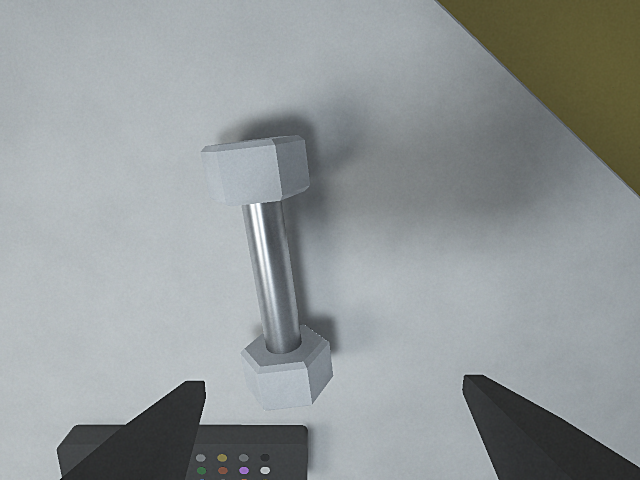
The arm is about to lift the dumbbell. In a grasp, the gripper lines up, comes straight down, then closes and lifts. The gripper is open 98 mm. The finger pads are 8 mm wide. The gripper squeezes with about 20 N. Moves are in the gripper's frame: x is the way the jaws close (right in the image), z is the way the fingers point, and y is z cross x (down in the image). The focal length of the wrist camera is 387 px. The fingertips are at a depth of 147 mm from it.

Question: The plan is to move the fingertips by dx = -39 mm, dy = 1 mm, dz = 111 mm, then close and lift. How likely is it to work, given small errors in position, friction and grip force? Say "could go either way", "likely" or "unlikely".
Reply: likely

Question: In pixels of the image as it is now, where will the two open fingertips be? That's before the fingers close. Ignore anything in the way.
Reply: (187, 280) and (338, 278)

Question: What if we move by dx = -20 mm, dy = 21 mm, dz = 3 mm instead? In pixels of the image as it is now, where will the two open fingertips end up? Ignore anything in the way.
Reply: (160, 430) and (405, 424)

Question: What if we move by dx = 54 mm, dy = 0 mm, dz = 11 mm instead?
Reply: (346, 367) and (581, 362)

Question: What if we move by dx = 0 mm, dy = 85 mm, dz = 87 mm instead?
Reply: (249, 412) and (398, 409)

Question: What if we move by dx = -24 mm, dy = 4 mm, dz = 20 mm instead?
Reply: (159, 368) and (388, 363)

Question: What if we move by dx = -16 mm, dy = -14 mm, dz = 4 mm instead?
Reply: (162, 349) and (422, 344)

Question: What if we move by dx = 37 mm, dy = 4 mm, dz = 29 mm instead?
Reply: (303, 351) and (515, 347)
